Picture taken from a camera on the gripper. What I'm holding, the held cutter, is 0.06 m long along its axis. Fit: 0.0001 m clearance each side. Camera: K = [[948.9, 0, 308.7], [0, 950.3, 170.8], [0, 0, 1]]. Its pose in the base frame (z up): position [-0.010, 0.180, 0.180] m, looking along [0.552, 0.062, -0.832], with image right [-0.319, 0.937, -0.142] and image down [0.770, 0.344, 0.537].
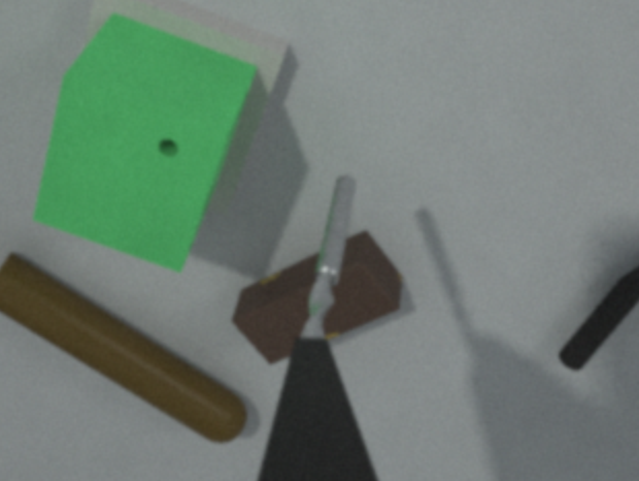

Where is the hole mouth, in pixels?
(168, 148)
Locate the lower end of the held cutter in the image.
(346, 182)
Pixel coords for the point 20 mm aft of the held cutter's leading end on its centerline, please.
(332, 250)
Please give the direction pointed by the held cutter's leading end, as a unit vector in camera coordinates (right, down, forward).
[0.14, -0.52, 0.84]
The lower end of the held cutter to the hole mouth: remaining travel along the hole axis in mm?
8.7 mm
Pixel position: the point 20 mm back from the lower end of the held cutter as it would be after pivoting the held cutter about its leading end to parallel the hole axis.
(332, 253)
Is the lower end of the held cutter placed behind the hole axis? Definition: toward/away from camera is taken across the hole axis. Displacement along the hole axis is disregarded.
No
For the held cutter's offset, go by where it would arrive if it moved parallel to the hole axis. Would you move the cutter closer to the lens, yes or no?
No
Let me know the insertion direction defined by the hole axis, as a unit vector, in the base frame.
[0.00, 0.00, -1.00]
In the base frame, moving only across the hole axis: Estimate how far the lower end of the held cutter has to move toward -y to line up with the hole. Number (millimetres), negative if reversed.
31.9
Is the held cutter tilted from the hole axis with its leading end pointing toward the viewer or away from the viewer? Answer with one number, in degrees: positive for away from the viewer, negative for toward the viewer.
1
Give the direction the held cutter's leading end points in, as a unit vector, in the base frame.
[0.02, 0.01, -1.00]
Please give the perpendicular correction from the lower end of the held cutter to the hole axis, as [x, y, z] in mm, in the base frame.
[12.2, -31.9, 0.0]
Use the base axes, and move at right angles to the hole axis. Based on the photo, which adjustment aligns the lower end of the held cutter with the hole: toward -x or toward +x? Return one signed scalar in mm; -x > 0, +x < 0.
-12.2
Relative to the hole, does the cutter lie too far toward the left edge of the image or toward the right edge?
It lies too far toward the right edge.
